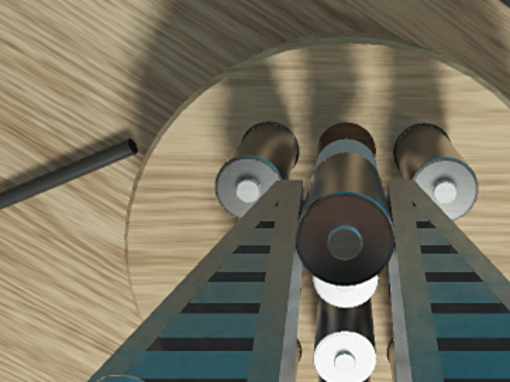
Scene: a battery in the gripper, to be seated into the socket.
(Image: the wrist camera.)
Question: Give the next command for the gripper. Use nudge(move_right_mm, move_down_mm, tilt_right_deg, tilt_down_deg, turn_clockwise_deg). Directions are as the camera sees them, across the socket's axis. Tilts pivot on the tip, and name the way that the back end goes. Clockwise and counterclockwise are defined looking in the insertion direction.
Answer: nudge(0.0, 0.0, 0, 5, 0)
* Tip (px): (346, 169)
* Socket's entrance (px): (346, 151)
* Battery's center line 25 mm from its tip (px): (345, 196)
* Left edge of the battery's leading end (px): (315, 169)
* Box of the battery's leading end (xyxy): [315, 139, 376, 198]
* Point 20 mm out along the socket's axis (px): (346, 173)
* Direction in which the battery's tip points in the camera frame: [0.01, -0.19, 0.98]
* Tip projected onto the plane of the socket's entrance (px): (346, 151)
